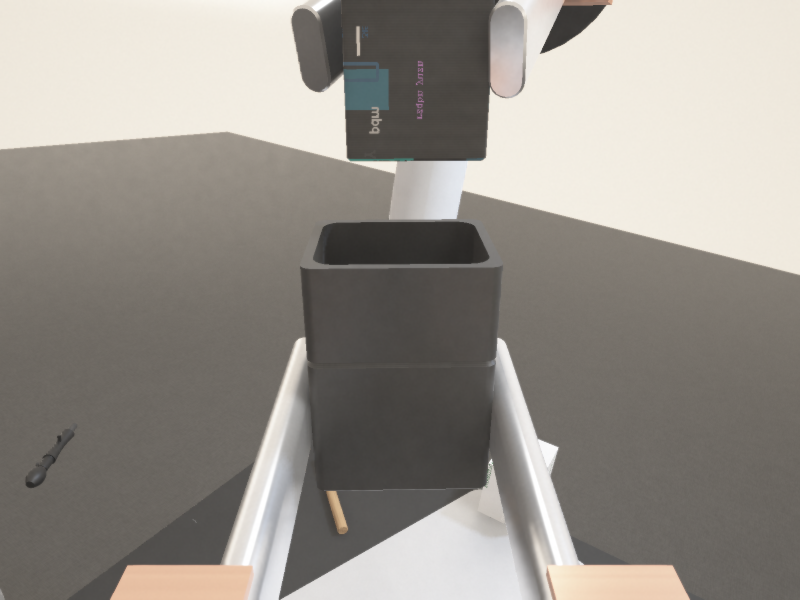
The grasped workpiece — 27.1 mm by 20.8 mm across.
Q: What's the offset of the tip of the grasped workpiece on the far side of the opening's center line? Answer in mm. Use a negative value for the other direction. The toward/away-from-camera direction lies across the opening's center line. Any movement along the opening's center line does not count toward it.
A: 11.3
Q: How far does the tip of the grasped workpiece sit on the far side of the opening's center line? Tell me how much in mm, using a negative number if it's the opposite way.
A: 11.3
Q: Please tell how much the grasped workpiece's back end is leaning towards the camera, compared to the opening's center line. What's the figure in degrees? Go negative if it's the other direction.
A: 0
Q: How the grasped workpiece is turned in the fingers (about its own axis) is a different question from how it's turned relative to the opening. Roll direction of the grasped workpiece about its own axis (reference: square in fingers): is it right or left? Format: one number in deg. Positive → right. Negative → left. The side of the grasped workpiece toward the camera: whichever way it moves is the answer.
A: 21
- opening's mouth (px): (400, 240)
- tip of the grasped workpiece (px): (414, 151)
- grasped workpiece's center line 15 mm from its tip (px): (415, 75)
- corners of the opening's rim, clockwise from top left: (324, 222), (472, 221), (492, 263), (310, 265)
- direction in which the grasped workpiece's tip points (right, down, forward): [0.00, 0.91, 0.41]
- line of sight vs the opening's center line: 72 degrees
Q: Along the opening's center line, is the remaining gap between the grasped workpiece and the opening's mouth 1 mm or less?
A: no
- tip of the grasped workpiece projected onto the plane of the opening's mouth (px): (413, 224)
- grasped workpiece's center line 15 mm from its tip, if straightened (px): (415, 75)
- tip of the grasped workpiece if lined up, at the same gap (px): (400, 162)
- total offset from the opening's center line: 11.7 mm
